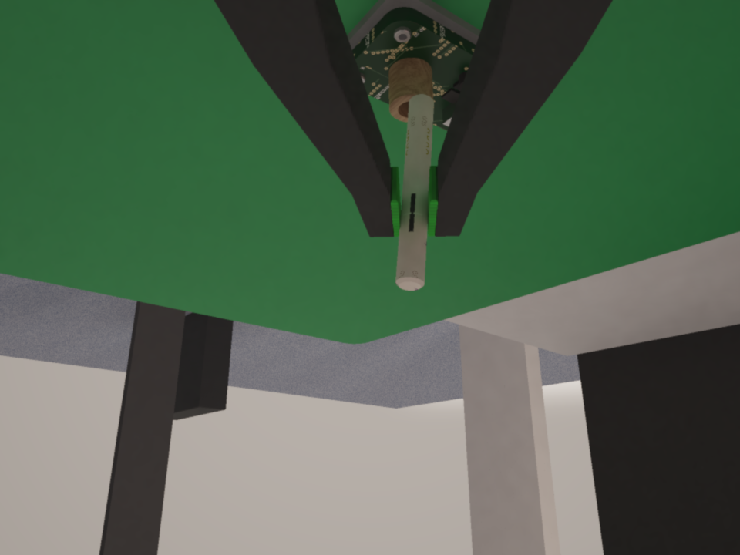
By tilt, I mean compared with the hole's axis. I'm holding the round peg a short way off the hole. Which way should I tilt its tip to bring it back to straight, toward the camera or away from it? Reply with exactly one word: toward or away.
toward

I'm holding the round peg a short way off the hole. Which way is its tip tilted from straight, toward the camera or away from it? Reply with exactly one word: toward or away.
away

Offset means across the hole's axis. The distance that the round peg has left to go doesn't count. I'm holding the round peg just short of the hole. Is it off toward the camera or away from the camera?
It's off toward the camera.

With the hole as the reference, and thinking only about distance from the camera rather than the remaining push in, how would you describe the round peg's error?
Closer to the camera than the target

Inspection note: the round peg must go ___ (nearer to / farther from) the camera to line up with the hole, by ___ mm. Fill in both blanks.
Farther from, 8 mm

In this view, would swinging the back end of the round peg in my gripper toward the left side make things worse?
Yes

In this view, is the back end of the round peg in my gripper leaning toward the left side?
Yes

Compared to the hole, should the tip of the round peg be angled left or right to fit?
Left.

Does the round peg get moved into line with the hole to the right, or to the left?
left
